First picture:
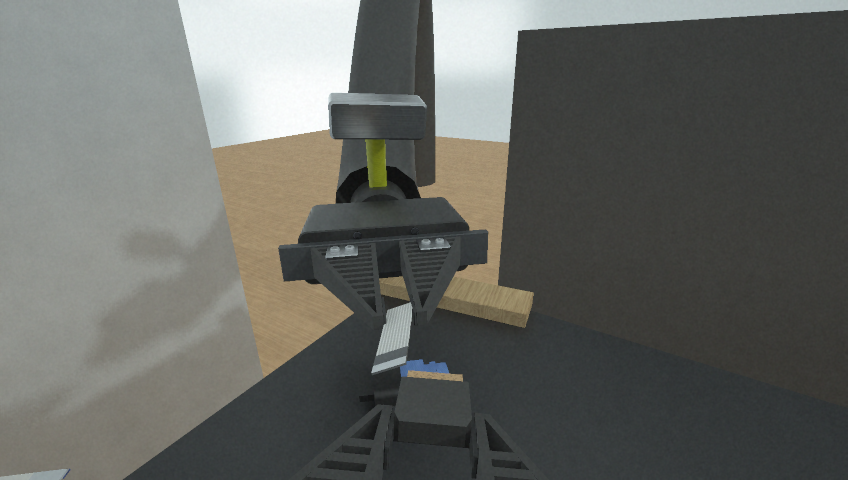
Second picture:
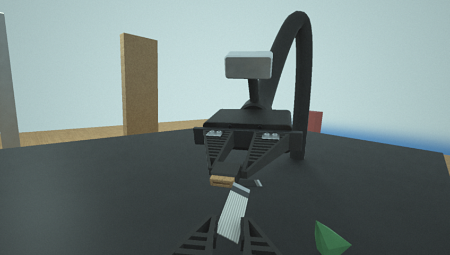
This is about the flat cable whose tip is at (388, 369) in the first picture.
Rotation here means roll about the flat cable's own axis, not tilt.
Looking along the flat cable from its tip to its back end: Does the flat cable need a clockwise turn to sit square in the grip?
Yes

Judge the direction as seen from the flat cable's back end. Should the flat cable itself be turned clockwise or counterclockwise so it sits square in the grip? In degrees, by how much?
Counterclockwise, 19°
